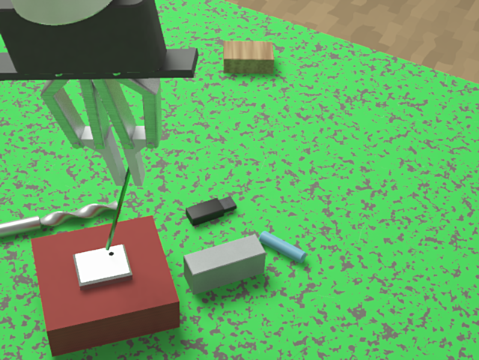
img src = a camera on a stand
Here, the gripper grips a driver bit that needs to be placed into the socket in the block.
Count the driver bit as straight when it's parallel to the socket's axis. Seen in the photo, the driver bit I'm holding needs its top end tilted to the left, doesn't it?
Yes
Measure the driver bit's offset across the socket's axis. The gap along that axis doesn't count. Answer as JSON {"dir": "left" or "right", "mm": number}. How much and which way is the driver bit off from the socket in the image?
{"dir": "left", "mm": 2}
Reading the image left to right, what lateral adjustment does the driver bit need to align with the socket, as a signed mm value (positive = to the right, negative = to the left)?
+2 mm
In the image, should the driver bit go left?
No
